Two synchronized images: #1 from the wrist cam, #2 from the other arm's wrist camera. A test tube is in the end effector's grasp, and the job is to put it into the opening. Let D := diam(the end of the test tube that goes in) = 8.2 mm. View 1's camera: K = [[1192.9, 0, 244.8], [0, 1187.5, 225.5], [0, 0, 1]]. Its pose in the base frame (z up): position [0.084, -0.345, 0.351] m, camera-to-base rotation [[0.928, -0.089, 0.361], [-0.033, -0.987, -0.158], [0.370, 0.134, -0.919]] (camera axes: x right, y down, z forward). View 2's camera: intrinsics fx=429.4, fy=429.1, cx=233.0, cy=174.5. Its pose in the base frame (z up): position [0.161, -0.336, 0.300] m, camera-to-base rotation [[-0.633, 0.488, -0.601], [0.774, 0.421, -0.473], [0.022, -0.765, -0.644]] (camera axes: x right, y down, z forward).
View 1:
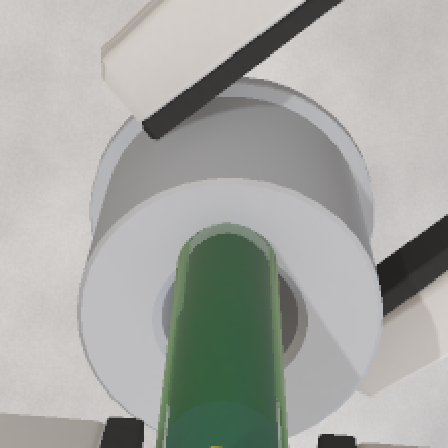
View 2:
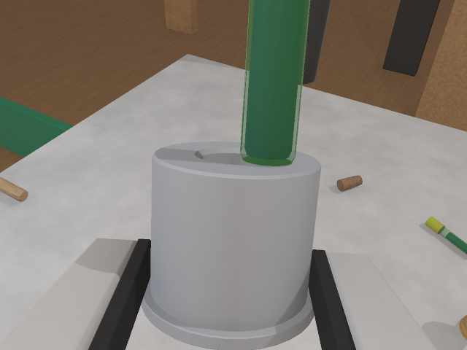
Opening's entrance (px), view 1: (230, 321)
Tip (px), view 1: (227, 264)
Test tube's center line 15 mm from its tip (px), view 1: (224, 354)
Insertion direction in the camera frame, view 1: [0.00, -0.40, 0.92]
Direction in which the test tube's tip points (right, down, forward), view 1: [0.00, -0.40, 0.92]
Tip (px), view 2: (267, 160)
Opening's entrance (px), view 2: (236, 155)
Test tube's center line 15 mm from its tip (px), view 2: (275, 56)
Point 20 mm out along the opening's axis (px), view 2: (245, 20)
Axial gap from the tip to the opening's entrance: 0.0 cm
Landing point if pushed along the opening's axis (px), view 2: (267, 161)
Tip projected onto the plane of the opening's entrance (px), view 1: (227, 263)
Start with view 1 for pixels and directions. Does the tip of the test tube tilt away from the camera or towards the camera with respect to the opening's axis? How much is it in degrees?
0°
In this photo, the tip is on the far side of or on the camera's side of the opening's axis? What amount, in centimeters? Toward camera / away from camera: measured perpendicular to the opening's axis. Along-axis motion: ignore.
0.5 cm to the camera's side
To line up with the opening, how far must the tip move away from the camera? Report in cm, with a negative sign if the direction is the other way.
0.5
